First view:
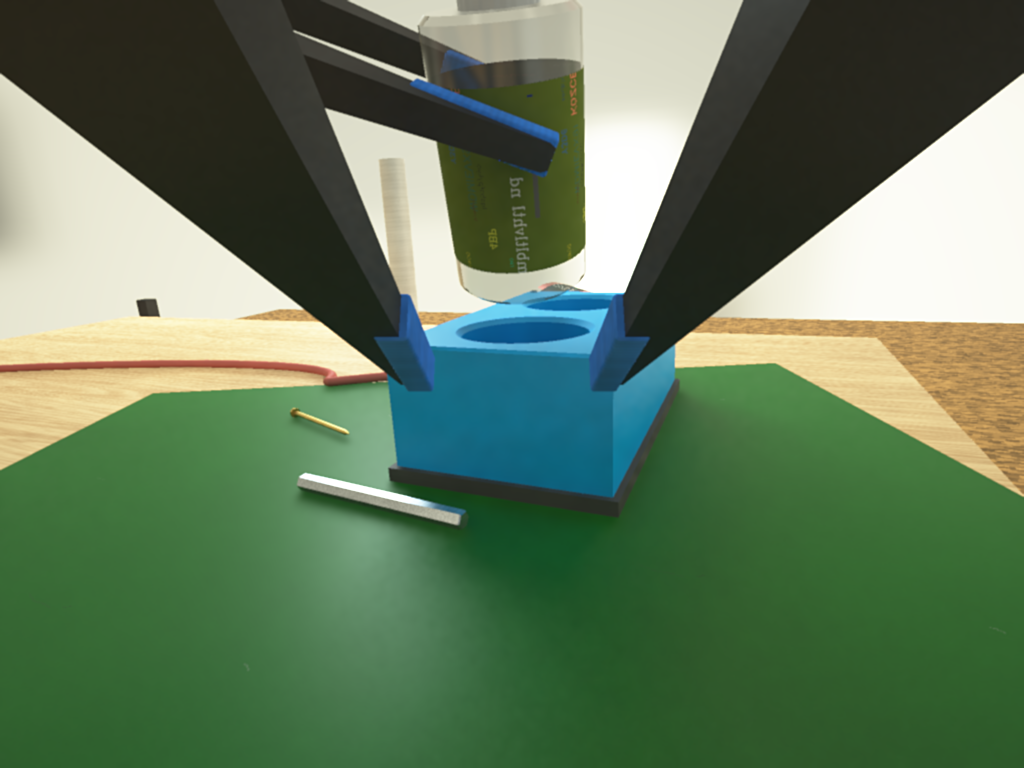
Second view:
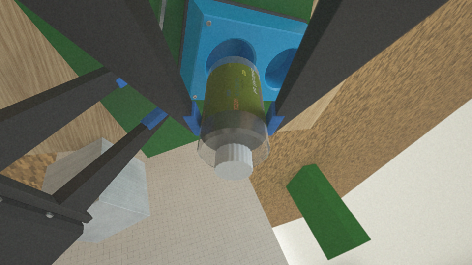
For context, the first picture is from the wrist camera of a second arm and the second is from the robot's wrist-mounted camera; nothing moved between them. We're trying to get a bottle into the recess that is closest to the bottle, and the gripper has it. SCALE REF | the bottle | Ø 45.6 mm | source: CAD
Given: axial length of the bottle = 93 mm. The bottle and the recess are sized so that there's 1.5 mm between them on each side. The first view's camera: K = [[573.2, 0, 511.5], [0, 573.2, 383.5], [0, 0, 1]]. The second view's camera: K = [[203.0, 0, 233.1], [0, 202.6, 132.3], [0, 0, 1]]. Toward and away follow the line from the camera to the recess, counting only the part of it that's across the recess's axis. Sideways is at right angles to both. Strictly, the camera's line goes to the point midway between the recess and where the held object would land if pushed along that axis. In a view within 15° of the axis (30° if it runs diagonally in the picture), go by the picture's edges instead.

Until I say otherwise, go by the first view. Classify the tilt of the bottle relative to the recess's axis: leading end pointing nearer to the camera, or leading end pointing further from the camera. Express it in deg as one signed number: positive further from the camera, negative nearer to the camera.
20.4

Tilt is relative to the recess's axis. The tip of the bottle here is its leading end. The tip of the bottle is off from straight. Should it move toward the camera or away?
toward

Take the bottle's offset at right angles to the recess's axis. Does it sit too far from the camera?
No.

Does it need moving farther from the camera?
Yes.

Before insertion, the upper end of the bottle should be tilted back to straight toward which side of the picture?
Right
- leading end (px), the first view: (522,275)
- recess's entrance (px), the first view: (525,328)
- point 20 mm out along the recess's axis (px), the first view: (523,274)
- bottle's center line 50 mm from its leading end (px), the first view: (509,127)
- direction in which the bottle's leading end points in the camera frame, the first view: [0.09, 0.80, 0.60]
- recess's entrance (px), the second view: (231,65)
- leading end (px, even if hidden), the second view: (233,78)
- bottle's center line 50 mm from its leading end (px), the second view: (233,119)
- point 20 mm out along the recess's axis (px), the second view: (238,77)
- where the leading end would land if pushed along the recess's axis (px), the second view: (226,67)
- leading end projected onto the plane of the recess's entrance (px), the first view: (525,331)
